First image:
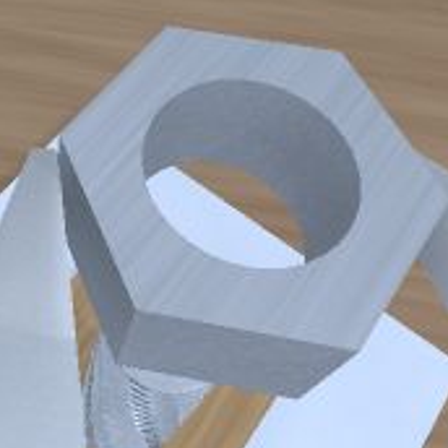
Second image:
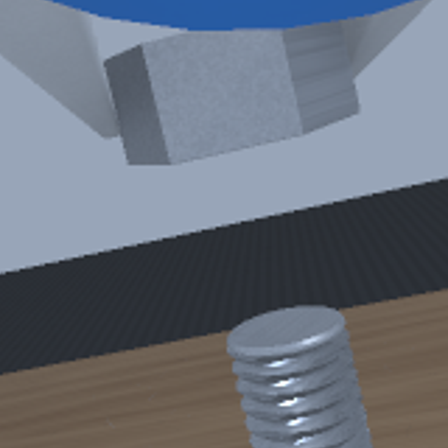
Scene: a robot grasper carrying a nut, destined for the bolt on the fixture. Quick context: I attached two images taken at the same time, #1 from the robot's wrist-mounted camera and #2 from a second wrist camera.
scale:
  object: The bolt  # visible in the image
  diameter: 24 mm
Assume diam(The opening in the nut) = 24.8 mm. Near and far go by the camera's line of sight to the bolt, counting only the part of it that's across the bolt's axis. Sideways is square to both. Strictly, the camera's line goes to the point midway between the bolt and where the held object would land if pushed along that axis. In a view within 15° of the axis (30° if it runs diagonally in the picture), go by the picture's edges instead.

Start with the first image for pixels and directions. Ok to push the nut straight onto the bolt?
Yes. It's lined up and straight, so slide it straight on.
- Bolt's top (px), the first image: [169, 325]
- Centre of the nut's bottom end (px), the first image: [212, 239]
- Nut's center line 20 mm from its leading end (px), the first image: [249, 167]
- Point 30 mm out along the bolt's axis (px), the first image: [203, 259]
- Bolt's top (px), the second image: [284, 325]
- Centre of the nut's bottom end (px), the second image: [241, 140]
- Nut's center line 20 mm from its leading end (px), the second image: [217, 34]
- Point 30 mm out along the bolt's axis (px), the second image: [249, 175]
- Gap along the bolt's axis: 36.8 mm
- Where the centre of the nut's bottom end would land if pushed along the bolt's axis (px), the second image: [284, 325]
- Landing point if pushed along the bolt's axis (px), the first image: [169, 325]

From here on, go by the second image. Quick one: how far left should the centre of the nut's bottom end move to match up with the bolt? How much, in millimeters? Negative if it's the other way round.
0.0
